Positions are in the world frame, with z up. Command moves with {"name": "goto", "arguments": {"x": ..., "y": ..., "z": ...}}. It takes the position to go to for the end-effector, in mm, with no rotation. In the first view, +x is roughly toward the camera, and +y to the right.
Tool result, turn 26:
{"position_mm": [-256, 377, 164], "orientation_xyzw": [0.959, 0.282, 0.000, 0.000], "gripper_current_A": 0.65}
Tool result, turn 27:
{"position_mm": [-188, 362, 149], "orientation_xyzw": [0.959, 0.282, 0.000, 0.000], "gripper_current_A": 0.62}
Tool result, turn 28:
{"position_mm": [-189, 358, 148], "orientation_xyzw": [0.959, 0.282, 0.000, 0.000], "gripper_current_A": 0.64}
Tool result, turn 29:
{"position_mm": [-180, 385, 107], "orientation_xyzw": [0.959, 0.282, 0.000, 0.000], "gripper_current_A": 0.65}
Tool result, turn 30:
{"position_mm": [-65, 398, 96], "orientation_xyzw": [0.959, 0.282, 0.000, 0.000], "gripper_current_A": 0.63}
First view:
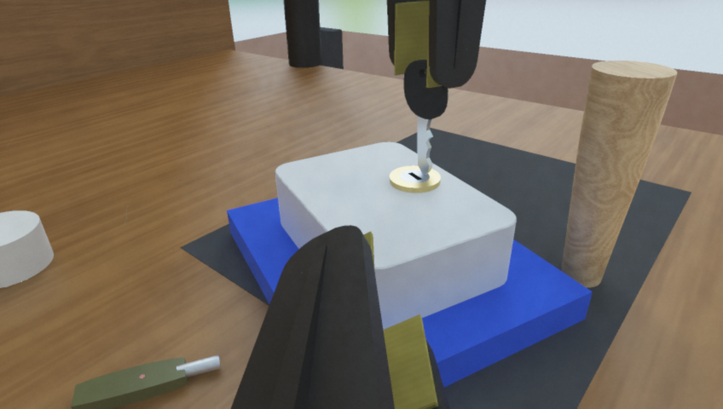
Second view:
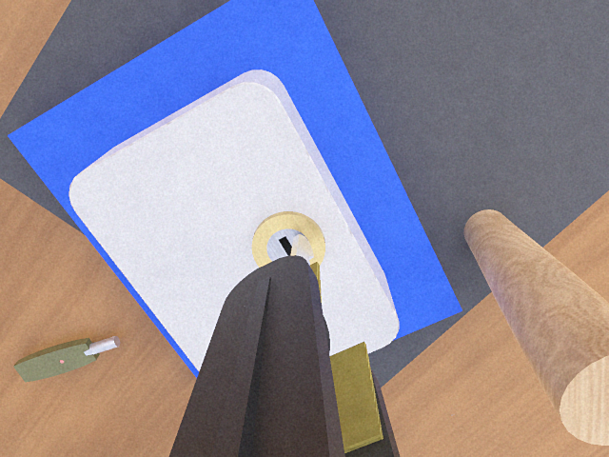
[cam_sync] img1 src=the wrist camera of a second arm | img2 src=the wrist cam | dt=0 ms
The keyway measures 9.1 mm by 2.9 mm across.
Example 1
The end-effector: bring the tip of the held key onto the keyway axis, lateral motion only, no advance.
{"name": "goto", "arguments": {"x": -62, "y": 393, "z": 96}}
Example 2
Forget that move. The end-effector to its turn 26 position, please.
{"name": "goto", "arguments": {"x": -256, "y": 377, "z": 164}}
